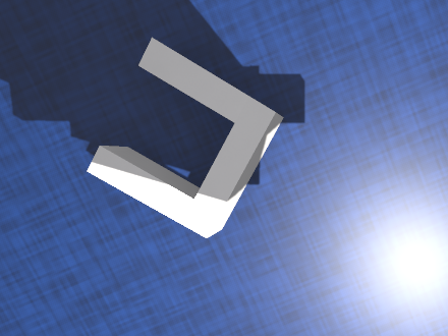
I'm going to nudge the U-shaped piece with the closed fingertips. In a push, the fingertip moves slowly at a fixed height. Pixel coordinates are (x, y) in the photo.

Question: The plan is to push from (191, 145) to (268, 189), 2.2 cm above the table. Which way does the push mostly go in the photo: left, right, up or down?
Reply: right

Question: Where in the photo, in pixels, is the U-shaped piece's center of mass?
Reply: (201, 149)

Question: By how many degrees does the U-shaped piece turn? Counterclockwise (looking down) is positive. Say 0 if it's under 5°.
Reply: 0
